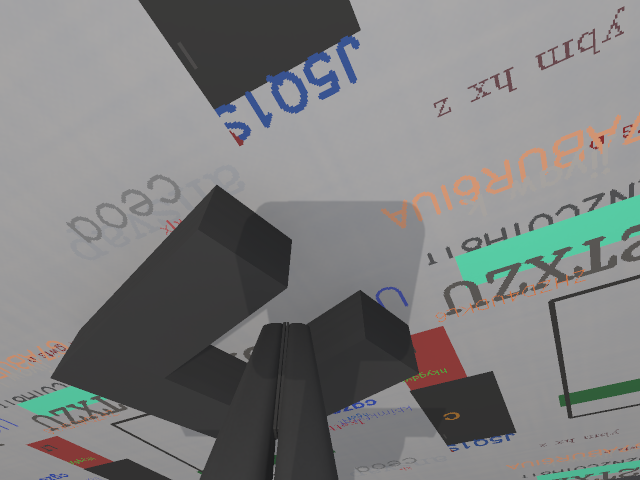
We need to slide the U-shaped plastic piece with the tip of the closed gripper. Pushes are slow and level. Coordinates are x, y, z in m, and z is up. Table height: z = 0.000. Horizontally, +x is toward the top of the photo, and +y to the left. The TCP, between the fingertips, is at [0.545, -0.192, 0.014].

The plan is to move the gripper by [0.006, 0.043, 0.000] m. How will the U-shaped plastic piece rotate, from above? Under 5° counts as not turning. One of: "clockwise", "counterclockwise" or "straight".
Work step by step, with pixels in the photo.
The push goes from [286, 327] to [137, 314].
In the photo, it goes mostly left.
The center of mass is at [230, 355]. Projected to the push's height, it's at [227, 366].
The push's line passes above the center of mass.
Pushing left, above the center of mass, turns it counterclockwise.
Answer: counterclockwise

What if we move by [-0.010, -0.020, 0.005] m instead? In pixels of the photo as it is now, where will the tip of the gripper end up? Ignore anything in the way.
[350, 361]

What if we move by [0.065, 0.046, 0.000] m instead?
[28, 118]

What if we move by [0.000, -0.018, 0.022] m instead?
[349, 399]

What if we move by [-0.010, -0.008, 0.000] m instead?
[313, 347]
